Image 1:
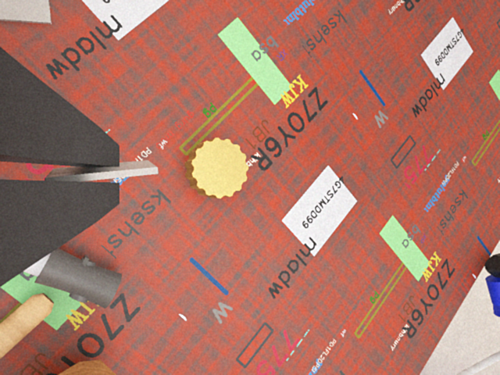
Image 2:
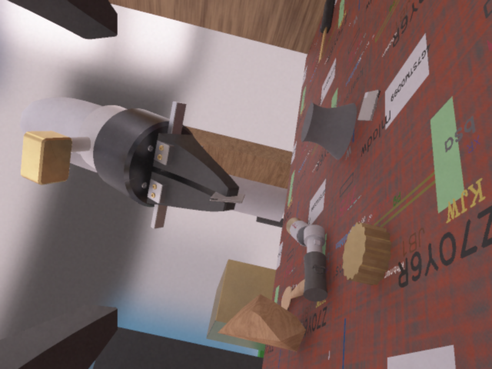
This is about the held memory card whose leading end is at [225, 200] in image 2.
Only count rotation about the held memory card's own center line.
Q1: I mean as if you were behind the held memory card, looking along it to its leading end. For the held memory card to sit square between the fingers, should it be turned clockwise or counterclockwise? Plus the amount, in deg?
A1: 9.0 degrees counterclockwise

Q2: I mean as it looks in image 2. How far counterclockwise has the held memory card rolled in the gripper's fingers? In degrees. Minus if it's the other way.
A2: 9.0

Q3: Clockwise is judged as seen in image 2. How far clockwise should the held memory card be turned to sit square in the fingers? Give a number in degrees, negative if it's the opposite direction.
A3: 9.0
